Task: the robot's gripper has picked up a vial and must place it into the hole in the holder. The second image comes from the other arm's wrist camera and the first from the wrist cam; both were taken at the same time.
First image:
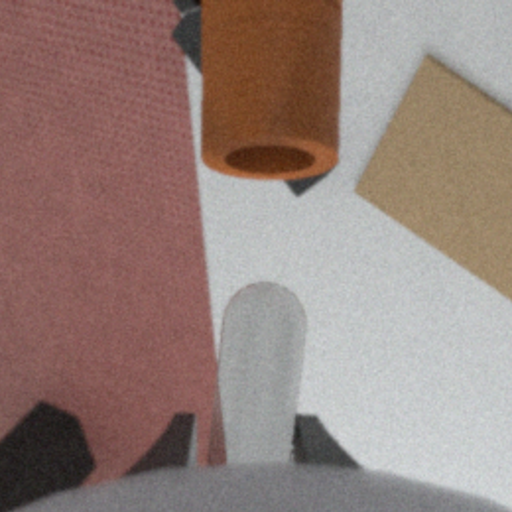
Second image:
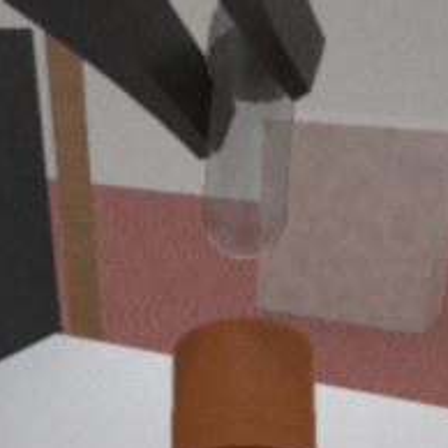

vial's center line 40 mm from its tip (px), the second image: [257, 62]
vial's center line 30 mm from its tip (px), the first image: [250, 447]
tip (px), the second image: [241, 251]
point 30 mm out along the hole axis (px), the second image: [242, 208]

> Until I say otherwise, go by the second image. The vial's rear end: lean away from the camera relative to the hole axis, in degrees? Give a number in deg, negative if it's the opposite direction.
-3.6

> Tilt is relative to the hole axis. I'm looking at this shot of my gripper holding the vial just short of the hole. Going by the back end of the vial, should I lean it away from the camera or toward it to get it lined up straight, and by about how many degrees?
Away from the camera, 3.6°
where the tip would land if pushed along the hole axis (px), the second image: [242, 357]
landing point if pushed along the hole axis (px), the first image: [271, 160]
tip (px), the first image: [269, 282]
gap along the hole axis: 21 mm

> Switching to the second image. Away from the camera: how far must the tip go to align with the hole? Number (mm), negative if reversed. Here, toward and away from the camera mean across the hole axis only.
0

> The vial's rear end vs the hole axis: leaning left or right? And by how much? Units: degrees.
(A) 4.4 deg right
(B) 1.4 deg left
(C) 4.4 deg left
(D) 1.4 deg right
A
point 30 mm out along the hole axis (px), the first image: [267, 332]
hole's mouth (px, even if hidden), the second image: [243, 356]
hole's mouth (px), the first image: [269, 160]

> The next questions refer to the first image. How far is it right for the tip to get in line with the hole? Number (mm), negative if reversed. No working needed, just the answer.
0
